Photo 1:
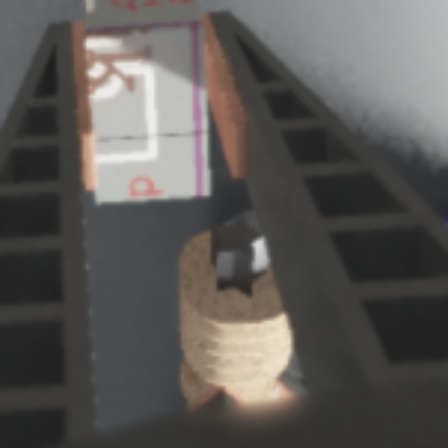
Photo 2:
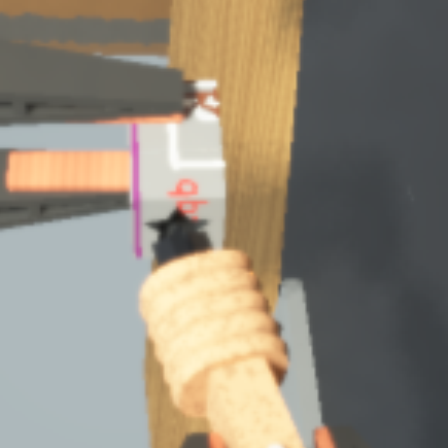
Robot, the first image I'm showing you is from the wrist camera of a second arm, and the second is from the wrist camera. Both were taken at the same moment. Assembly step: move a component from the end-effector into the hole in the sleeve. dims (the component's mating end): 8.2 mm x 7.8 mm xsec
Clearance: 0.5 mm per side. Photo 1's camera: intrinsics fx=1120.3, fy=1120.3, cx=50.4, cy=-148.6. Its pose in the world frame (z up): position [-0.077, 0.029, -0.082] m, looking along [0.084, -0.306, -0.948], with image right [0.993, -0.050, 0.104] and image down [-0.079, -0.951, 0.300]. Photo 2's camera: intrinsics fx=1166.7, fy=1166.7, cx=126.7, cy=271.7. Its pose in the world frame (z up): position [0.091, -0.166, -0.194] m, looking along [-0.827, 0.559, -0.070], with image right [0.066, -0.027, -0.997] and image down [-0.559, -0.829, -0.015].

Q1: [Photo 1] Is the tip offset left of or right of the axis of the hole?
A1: right

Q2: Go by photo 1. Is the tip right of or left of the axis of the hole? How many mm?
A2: right, 12 mm

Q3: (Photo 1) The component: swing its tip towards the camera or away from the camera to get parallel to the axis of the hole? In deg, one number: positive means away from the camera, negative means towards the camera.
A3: 15.1

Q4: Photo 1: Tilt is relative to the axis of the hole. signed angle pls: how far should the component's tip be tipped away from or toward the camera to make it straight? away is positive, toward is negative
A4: +15.1°

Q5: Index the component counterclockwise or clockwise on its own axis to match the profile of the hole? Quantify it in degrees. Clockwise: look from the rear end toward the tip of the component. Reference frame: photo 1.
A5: counterclockwise, 0.9°

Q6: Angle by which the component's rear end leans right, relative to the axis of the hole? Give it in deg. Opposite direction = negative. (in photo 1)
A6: -2.1
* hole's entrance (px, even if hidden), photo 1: (147, 168)
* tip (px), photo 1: (239, 237)
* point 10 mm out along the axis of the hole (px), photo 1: (150, 230)
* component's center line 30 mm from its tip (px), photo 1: (232, 364)
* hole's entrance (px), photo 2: (177, 228)
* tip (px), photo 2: (177, 242)
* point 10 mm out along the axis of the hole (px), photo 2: (180, 282)
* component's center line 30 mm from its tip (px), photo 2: (250, 426)
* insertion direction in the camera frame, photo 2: [-0.02, -0.82, 0.57]
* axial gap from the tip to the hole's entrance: 12 mm
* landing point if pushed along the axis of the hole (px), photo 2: (174, 177)
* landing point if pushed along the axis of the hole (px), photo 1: (237, 164)

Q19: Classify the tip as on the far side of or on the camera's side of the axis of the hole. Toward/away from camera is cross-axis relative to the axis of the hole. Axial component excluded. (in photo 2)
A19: camera's side

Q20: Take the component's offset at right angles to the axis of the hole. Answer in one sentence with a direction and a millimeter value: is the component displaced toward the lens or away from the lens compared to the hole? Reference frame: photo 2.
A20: It is displaced 12 mm toward the lens.
